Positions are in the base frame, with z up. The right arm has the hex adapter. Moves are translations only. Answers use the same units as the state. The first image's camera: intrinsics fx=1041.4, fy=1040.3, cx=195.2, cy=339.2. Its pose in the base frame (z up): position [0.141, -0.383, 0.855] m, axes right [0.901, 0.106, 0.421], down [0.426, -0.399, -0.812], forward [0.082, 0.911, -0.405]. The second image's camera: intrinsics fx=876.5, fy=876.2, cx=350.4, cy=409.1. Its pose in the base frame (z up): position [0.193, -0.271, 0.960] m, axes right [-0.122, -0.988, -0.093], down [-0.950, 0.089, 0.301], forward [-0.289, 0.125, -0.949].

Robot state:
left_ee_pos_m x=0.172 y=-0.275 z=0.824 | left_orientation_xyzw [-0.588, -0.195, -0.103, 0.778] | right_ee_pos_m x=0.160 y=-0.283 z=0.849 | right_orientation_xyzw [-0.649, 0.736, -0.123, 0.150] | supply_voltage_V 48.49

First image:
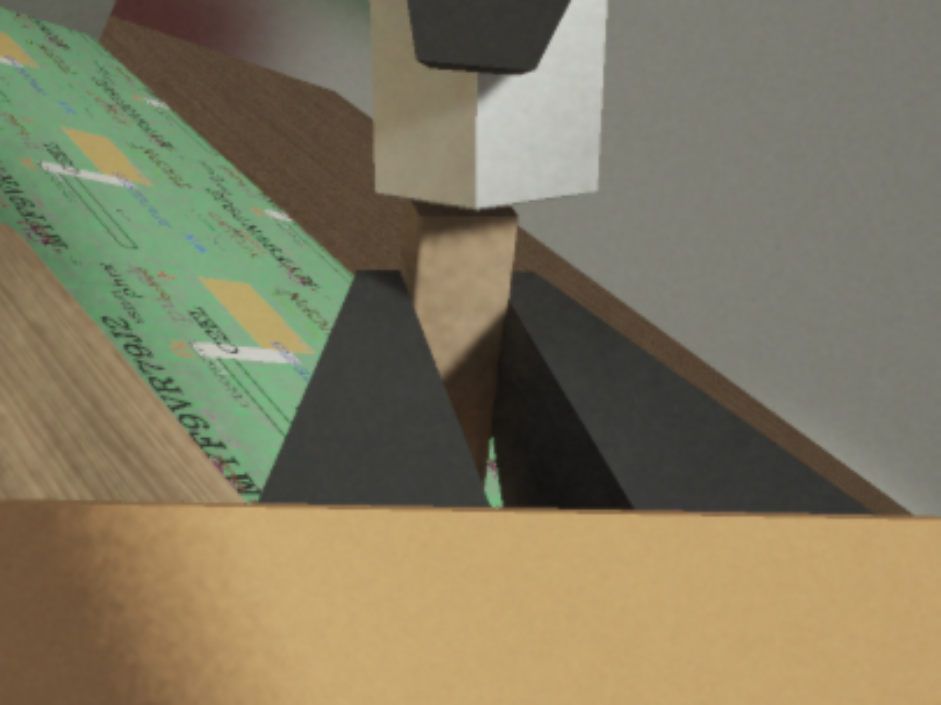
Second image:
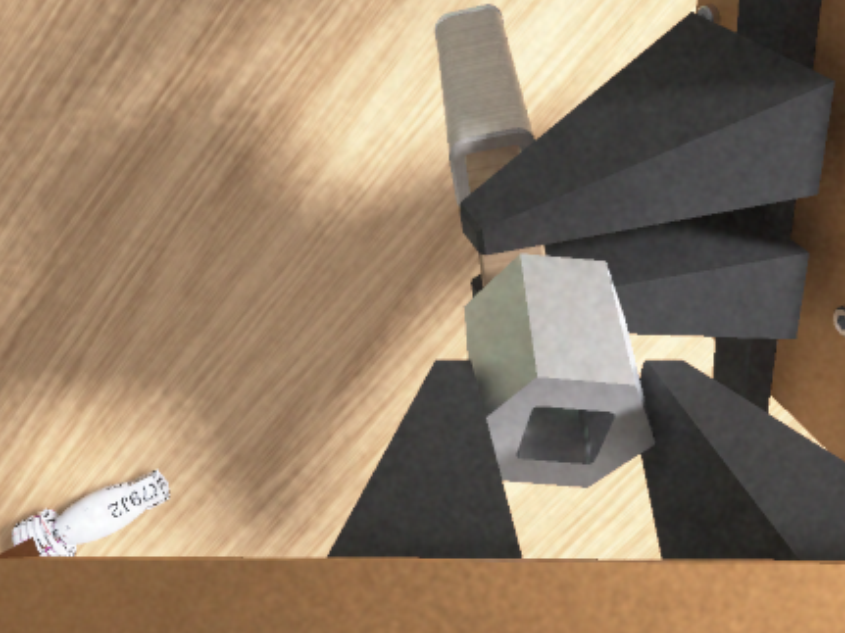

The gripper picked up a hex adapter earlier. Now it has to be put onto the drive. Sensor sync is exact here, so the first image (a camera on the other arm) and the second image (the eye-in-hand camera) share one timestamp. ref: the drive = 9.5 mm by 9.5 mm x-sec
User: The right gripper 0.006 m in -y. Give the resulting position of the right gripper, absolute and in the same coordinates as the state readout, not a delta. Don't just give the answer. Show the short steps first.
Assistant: Now at x=0.160 y=-0.283 z=0.849
Move by x=0.000 y=-0.006 z=0.000
x: 0.160 + 0.000 = 0.160
y: -0.283 - 0.006 = -0.289
z: 0.849 + 0.000 = 0.849
=> x=0.160 y=-0.289 z=0.849
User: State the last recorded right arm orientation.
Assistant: [-0.649, 0.736, -0.123, 0.150]
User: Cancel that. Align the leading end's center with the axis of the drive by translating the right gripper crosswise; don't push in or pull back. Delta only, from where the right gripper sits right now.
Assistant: x=-0.002 y=0.003 z=-0.001
